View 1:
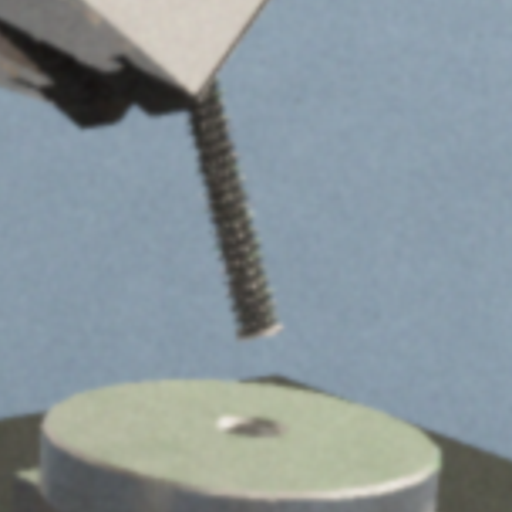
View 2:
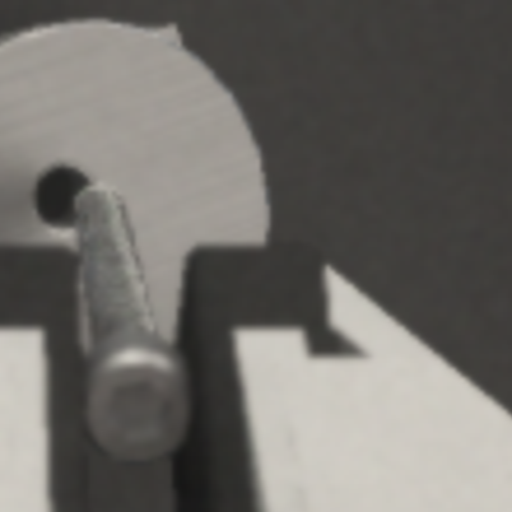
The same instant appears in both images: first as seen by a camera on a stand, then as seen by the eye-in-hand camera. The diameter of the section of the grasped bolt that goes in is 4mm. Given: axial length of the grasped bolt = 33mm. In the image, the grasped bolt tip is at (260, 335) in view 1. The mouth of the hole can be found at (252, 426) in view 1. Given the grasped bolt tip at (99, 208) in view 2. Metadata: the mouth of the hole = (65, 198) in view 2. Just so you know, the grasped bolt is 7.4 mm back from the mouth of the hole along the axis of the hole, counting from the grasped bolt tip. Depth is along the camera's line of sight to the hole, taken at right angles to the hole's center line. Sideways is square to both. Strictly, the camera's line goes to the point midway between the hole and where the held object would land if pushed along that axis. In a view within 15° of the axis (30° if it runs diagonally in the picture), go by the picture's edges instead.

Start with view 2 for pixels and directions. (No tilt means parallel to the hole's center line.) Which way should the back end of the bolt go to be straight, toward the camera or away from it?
Away from the camera, by 11°.

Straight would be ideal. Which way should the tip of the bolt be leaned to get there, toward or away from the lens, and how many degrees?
Toward the lens, 11°

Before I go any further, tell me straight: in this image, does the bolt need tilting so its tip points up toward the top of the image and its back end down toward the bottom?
No

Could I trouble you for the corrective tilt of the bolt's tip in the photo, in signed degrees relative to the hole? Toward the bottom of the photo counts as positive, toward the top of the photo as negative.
+17°
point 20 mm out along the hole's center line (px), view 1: (271, 176)
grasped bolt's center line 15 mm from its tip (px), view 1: (213, 146)
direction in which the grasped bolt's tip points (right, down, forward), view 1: [0.23, 0.95, 0.19]
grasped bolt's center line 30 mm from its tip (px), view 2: (133, 388)
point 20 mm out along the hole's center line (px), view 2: (160, 228)
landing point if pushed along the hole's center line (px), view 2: (67, 198)
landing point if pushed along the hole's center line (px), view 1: (253, 427)
